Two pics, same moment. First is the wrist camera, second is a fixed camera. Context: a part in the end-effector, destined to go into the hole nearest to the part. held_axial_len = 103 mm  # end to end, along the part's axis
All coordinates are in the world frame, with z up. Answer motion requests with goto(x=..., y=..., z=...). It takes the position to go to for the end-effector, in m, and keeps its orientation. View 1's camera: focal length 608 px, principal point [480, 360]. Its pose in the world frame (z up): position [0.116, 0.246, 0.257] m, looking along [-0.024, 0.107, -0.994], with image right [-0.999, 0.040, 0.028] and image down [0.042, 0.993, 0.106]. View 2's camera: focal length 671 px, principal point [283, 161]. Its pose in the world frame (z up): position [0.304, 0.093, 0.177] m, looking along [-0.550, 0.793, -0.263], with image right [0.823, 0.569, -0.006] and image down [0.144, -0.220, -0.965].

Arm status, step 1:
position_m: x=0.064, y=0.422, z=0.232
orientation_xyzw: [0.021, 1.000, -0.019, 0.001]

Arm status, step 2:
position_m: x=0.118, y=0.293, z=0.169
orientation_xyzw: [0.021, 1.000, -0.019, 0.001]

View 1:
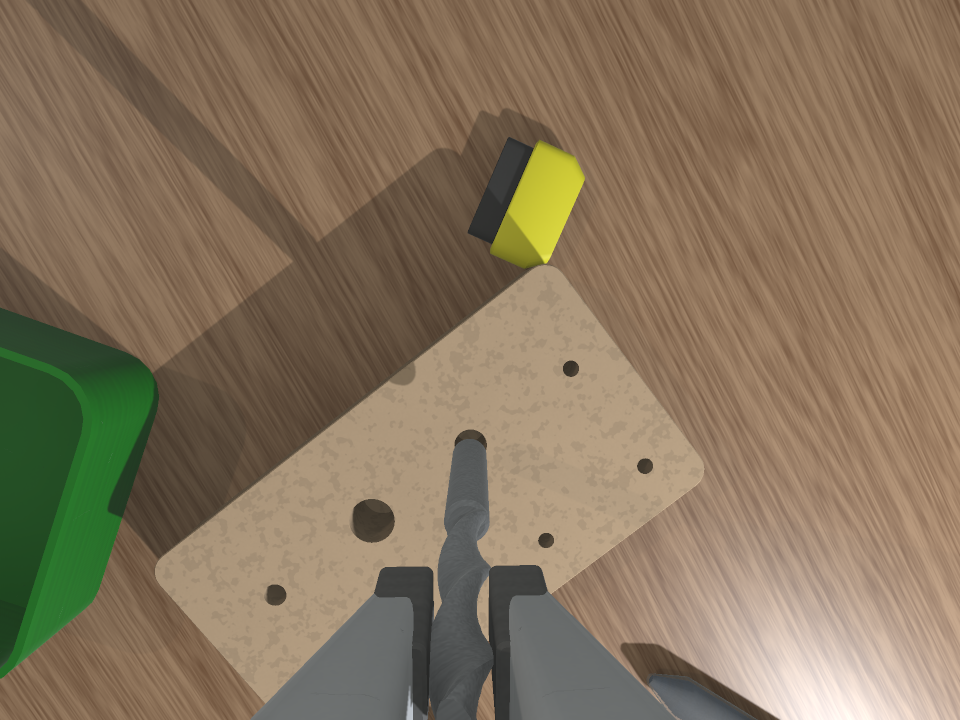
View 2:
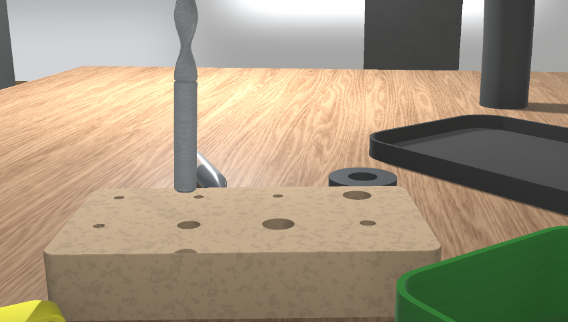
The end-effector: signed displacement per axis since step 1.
x=0.054, y=-0.129, z=-0.063
